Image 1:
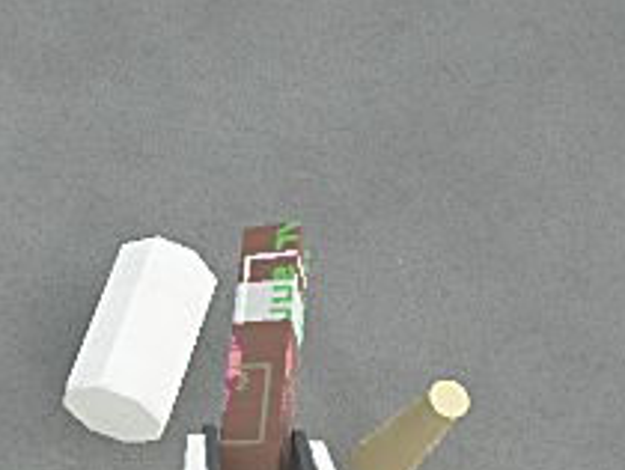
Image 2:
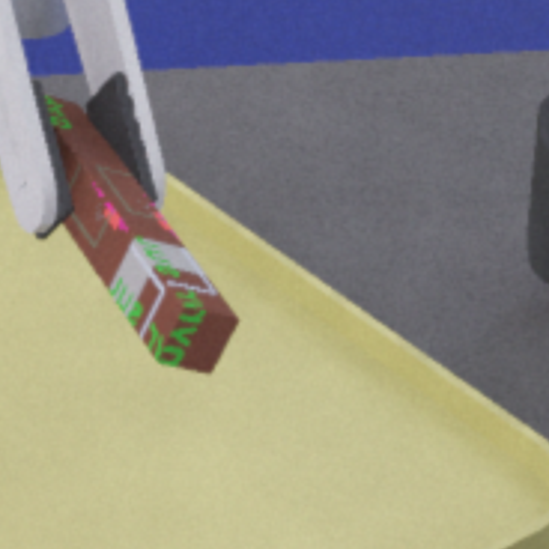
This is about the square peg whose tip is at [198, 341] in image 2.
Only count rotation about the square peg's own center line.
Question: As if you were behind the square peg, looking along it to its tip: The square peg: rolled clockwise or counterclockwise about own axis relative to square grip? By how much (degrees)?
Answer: counterclockwise, 19°
